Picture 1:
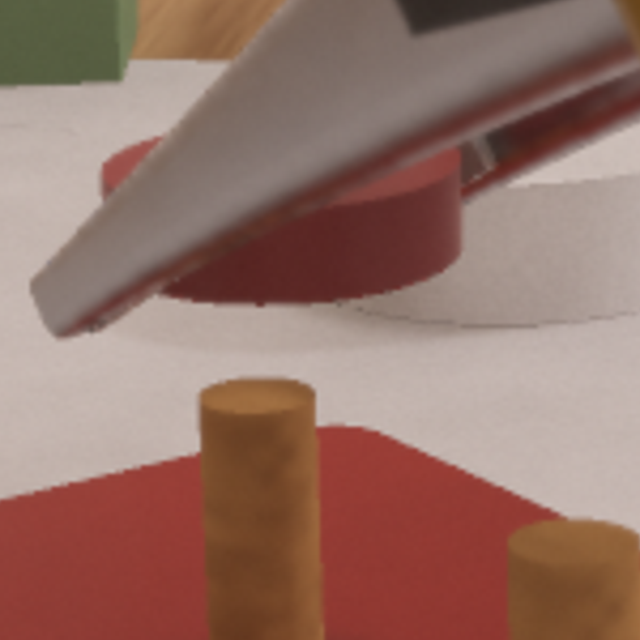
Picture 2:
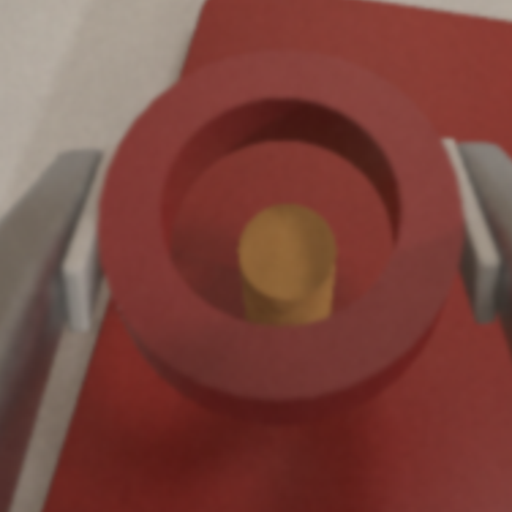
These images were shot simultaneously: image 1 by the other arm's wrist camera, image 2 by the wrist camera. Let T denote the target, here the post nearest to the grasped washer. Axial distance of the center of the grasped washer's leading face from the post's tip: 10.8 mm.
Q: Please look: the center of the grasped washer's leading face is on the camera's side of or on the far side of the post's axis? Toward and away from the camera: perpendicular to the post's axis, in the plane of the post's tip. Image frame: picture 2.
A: Camera's side

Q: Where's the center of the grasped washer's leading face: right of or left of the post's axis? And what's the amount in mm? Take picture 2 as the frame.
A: 0.4 mm left

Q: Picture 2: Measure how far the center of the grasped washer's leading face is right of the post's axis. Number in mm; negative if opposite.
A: -0.4

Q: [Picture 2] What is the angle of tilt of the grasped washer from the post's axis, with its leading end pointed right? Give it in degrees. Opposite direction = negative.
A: 0.2

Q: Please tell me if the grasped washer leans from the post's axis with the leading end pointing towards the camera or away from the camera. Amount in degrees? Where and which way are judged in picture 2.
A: 0.0 degrees
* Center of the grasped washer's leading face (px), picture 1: [283, 255]
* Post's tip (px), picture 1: [256, 394]
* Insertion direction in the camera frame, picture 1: [0.05, 0.96, 0.29]
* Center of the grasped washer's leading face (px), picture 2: [281, 241]
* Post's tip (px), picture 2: [287, 250]
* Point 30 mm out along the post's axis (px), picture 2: [286, 46]
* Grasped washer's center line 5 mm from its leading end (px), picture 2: [281, 211]
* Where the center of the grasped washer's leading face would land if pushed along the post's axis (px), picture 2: [282, 294]
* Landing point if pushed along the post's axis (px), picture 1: [289, 407]
